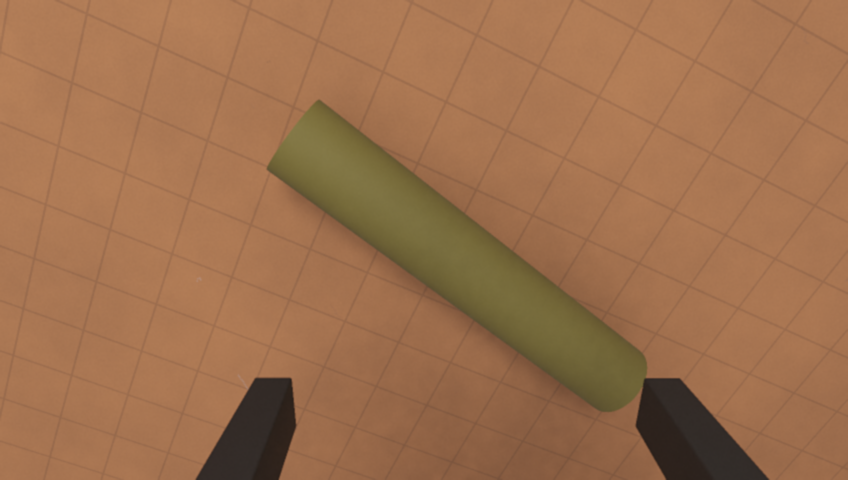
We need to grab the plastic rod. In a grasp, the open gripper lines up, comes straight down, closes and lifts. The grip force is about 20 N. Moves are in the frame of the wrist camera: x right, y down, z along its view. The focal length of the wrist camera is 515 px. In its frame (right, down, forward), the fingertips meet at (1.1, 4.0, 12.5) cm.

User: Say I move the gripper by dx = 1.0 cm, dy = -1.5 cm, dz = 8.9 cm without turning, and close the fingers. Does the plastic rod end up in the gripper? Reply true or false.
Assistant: false

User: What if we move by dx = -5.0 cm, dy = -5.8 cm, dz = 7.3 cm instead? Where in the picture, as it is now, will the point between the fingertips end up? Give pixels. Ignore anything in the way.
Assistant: (321, 192)

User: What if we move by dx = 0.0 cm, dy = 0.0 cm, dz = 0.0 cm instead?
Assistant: (467, 403)

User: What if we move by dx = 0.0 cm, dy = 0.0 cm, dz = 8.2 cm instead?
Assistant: (450, 338)

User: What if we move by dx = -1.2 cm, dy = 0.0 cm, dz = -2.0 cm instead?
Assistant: (417, 433)
